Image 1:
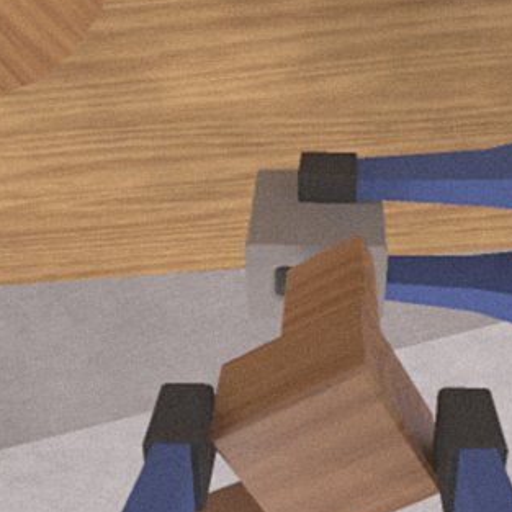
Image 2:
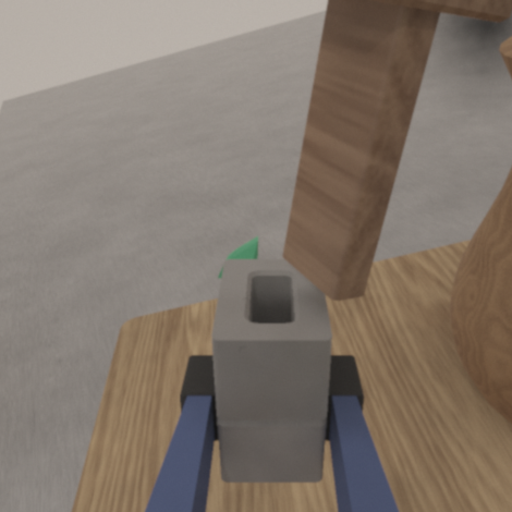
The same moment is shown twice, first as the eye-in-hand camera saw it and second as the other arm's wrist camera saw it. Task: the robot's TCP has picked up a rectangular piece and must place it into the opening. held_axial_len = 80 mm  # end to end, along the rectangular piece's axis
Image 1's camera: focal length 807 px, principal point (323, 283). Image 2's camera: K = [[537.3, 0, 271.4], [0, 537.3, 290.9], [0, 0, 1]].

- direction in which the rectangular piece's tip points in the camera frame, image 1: [0.01, -0.46, 0.89]
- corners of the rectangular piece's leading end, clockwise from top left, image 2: (279, 254), (311, 251), (367, 295), (333, 301)
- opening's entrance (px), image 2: (271, 294)
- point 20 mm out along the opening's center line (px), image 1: (314, 329)
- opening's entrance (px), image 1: (315, 283)
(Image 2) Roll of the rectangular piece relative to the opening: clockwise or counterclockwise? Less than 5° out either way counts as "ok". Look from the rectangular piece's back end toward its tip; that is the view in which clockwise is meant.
counterclockwise
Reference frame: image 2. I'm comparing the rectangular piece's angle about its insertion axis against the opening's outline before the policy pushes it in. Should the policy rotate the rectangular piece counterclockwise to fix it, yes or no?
No.
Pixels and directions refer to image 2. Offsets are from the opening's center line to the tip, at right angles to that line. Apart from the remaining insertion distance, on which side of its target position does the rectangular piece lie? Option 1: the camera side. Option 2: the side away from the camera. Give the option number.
1
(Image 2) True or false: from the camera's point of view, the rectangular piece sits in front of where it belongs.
True
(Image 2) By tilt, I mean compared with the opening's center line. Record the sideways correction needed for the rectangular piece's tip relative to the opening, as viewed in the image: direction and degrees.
Right, 9°
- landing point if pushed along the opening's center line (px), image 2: (320, 302)
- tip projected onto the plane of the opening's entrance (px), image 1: (330, 250)
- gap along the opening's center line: 8 mm
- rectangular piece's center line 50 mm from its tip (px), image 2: (374, 36)
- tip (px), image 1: (330, 266)
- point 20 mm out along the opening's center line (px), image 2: (271, 217)
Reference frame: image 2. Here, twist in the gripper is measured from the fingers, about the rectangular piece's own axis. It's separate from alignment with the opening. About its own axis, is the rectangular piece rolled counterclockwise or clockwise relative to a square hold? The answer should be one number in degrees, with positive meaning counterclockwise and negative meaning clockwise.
30
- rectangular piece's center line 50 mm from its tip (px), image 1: (329, 371)
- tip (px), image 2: (321, 274)
